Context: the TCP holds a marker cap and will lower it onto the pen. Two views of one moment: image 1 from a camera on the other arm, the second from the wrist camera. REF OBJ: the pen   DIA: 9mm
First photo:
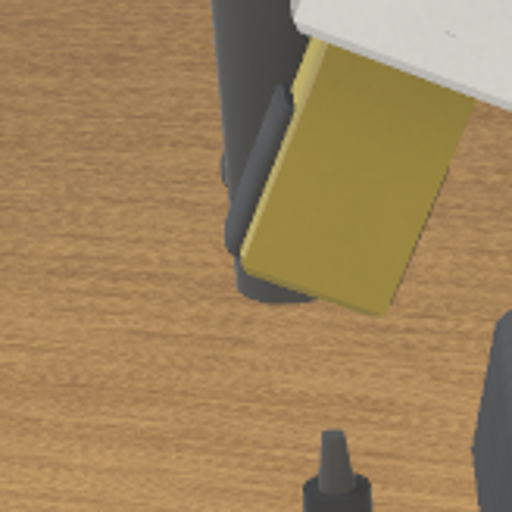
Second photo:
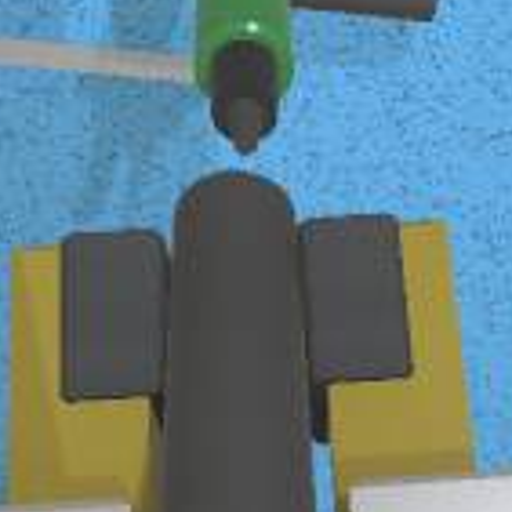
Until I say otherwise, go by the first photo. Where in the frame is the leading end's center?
(293, 284)
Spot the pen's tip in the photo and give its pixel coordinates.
(333, 433)
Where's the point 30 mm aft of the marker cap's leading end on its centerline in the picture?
(272, 17)
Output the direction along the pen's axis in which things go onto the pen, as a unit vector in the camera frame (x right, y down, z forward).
[0.06, 0.87, 0.49]
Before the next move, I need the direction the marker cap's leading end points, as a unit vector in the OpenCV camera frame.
[0.07, 0.87, 0.49]
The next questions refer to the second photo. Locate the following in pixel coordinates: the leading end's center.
(235, 220)
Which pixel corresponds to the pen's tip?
(245, 145)
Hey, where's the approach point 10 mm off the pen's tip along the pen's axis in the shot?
(246, 195)
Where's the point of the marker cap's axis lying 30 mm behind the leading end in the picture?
(237, 423)
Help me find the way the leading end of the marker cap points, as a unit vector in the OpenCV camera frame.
[-0.08, -0.68, 0.73]
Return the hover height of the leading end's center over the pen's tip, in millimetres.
19.2 mm
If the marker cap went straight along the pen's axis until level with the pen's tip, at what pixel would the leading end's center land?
(234, 120)
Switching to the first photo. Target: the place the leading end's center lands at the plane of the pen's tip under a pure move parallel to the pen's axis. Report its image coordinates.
(304, 439)
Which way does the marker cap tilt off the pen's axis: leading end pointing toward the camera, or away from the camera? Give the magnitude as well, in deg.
0°
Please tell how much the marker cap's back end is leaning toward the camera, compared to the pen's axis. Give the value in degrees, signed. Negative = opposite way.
0
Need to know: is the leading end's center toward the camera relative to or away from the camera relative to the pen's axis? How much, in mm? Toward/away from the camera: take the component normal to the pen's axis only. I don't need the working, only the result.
toward, 1.1 mm
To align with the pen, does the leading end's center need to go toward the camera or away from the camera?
away
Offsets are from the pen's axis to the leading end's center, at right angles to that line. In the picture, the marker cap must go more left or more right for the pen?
More right
